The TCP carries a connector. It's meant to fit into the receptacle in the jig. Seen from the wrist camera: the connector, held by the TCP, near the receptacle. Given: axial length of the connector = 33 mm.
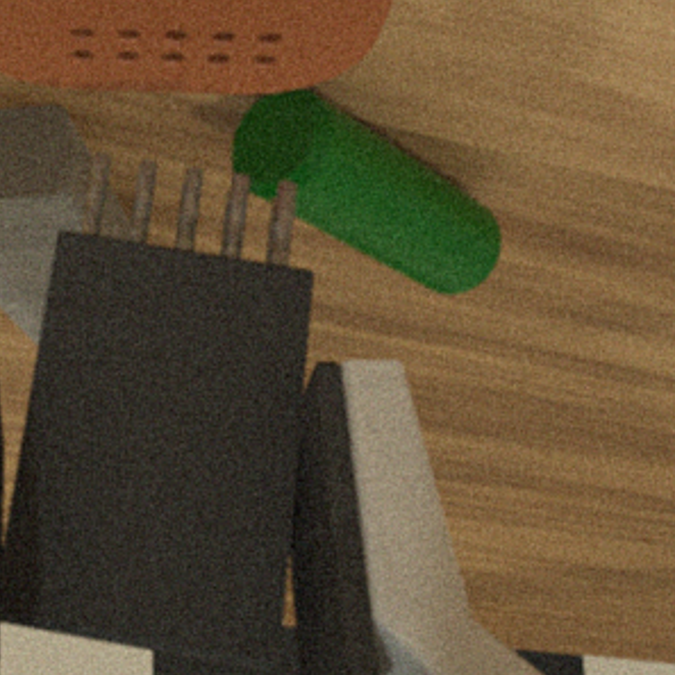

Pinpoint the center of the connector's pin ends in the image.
(192, 178)

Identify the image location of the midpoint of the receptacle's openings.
(174, 48)

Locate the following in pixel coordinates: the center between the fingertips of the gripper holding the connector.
(148, 407)

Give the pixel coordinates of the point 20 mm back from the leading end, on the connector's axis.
(157, 441)

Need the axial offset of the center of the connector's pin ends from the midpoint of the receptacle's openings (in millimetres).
8.3 mm

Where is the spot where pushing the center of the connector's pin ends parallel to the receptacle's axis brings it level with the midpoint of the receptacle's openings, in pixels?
(191, 81)

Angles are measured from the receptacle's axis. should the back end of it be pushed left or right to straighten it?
right

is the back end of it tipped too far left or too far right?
left

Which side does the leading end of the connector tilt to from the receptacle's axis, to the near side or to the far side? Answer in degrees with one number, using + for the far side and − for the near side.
-1

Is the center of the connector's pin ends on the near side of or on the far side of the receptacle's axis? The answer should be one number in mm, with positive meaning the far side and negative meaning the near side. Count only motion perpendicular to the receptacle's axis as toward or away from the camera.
5.7

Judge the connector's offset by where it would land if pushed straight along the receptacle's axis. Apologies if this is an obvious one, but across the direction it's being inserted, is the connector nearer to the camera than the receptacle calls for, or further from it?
further

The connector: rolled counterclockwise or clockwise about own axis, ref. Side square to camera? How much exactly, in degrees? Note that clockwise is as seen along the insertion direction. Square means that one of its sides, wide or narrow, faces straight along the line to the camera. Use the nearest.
clockwise, 2°
